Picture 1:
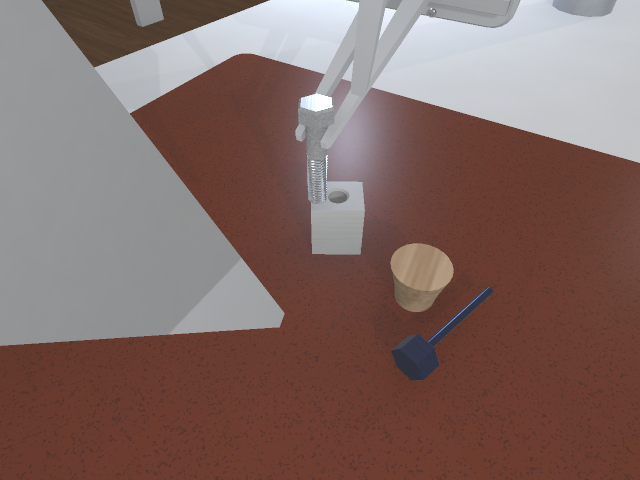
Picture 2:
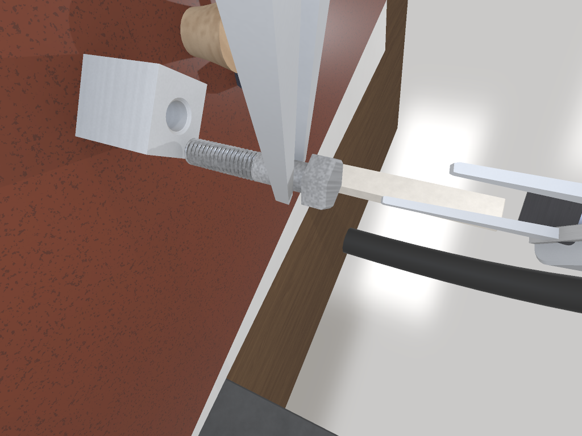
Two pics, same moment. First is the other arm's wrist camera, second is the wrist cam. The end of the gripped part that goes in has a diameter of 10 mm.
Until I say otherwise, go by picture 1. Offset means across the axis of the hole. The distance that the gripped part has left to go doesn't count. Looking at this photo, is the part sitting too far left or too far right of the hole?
It's sitting too far left.
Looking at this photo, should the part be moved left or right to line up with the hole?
It should be moved right.
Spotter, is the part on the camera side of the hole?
Yes
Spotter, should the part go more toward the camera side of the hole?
No
